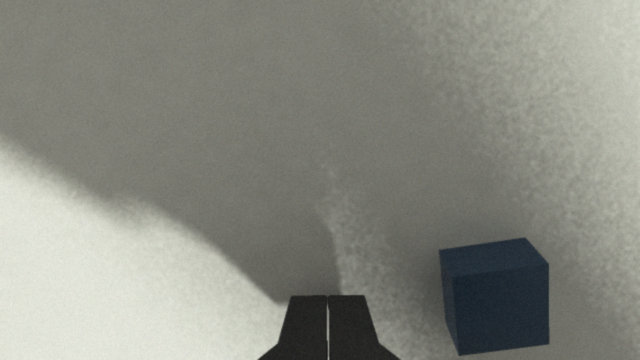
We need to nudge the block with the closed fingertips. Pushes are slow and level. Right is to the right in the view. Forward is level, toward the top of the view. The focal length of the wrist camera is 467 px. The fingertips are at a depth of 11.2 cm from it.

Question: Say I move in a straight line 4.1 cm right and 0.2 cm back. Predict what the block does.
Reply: It slides, and turns counterclockwise by about 35° (seen from above).

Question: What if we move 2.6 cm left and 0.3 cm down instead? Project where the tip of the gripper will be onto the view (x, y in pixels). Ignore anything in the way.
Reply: (220, 310)
